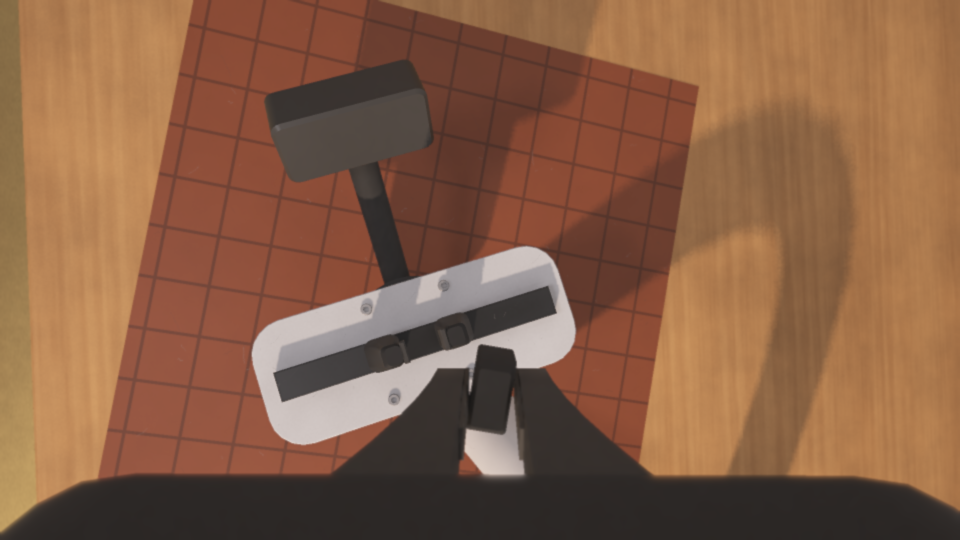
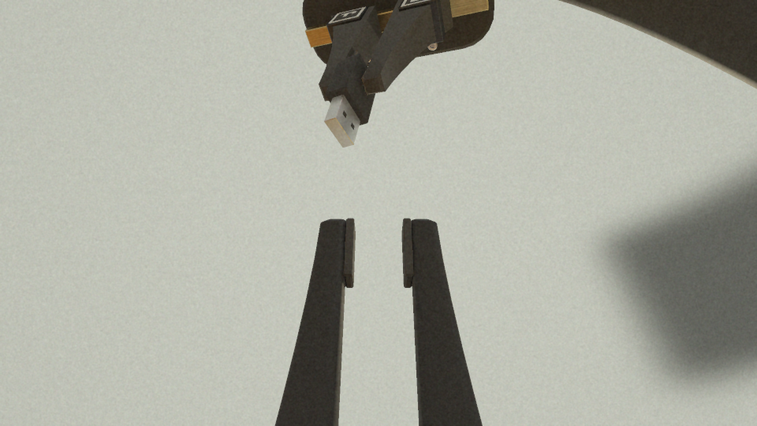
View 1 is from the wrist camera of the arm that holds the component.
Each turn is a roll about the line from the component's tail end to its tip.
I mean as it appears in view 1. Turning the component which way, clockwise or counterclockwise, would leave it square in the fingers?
counterclockwise
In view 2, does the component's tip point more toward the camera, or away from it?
toward
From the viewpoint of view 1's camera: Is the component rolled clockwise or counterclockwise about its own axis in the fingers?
clockwise
